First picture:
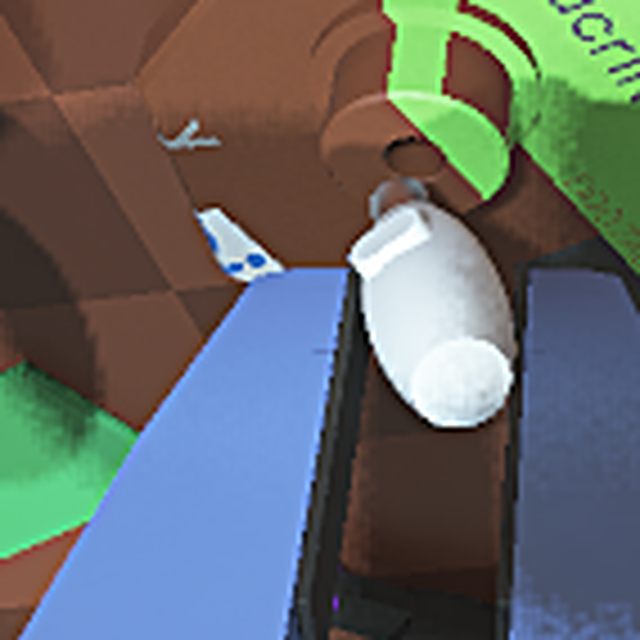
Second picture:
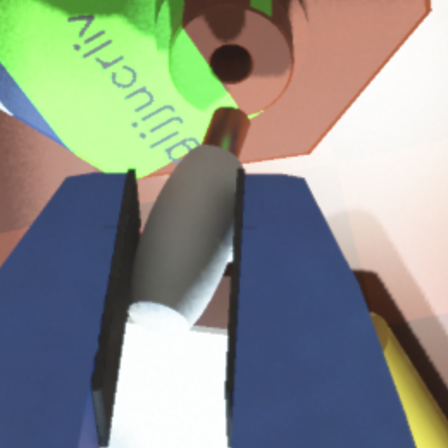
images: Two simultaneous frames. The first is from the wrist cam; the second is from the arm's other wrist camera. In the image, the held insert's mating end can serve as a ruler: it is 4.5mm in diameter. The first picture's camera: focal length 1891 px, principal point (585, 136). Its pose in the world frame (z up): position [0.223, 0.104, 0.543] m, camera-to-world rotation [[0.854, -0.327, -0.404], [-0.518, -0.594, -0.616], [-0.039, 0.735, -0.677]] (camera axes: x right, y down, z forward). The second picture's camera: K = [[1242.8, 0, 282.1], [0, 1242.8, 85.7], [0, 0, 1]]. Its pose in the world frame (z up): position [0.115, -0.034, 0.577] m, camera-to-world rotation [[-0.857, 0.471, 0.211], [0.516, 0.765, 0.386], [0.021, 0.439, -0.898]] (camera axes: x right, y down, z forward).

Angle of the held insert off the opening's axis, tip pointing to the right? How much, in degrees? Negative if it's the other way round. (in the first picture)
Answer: -12

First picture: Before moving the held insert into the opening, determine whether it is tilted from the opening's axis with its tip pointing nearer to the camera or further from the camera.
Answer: further

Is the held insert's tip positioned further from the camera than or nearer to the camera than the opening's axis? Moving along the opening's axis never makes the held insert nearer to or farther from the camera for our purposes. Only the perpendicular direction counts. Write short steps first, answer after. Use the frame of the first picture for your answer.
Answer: The first picture: tip at (399, 204), opening at (414, 160)
The second picture: tip at (231, 118), opening at (231, 63)
Let g be the gap along the axis, d the offset away from the first picture's camera, and s the offset to the right in the first picture
s ≈ -0.7 mm
In the first picture it looks 3.4 mm out along the axis: 0.75 g + 0.66 d = 3.4
In the second picture it looks 6.2 mm out along the axis: 0.42 g - 0.9 d - 0.1 s = 6.2
Solving: g = 7.5 mm, d = -3.3 mm
Answer: nearer

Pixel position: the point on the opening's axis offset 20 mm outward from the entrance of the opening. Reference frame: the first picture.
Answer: (387, 368)

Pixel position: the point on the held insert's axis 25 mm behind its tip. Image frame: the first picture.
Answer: (456, 370)

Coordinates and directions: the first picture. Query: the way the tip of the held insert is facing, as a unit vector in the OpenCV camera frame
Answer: [-0.23, -0.39, 0.89]

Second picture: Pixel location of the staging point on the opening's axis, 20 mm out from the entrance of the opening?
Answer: (227, 145)

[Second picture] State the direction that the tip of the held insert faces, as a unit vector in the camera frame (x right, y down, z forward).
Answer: [0.25, -0.74, 0.62]

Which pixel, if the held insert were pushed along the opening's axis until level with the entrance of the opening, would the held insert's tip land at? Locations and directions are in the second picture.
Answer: (232, 89)

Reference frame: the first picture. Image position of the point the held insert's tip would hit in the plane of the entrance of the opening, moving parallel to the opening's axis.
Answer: (409, 131)

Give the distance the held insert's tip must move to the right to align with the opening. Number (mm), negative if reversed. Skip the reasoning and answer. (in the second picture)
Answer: -0.3
